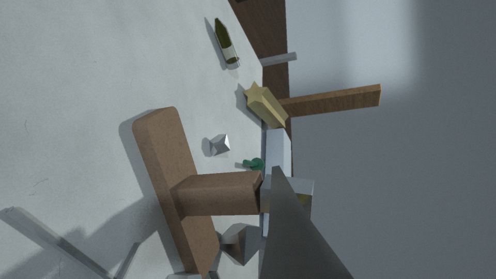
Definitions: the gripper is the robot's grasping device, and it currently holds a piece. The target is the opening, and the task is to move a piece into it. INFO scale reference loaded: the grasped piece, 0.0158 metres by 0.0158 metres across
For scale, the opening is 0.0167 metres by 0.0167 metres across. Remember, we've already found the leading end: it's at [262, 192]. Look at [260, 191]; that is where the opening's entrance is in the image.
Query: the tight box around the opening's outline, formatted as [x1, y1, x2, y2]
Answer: [253, 172, 266, 212]
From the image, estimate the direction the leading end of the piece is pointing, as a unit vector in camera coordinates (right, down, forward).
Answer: [-0.96, -0.10, 0.26]
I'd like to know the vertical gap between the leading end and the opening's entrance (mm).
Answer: 1.7 mm
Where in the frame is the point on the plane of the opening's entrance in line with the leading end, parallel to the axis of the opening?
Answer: [259, 192]
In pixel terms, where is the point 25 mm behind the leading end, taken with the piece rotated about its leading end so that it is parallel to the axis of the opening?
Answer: [306, 190]
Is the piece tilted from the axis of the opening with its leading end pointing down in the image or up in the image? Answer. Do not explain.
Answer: up
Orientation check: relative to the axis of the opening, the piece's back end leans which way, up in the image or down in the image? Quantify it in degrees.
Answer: down, 11°
